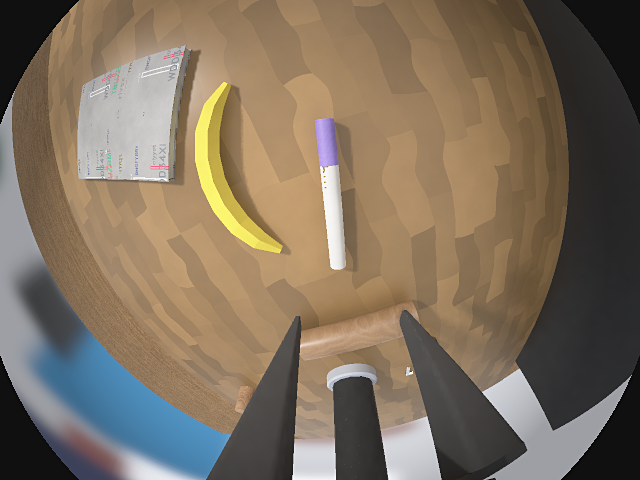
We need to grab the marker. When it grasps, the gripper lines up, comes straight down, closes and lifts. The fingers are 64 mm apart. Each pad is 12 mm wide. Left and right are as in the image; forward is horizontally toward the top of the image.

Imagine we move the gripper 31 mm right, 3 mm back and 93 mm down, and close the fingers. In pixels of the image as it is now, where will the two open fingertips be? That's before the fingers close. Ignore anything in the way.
[338, 254] and [399, 252]

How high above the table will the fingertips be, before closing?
8 mm

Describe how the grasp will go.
A finger hits the marker on the way in.

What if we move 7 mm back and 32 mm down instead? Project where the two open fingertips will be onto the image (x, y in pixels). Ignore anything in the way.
[304, 296] and [386, 293]

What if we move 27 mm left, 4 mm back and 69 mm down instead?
[276, 267] and [347, 266]

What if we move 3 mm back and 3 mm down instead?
[300, 320] and [397, 315]

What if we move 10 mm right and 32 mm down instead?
[316, 289] and [399, 285]

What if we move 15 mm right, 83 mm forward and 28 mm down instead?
[324, 175] and [428, 178]

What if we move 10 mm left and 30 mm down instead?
[289, 291] and [376, 288]

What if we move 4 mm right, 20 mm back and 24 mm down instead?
[309, 317] and [391, 312]

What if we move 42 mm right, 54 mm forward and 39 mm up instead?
[409, 291] and [522, 274]
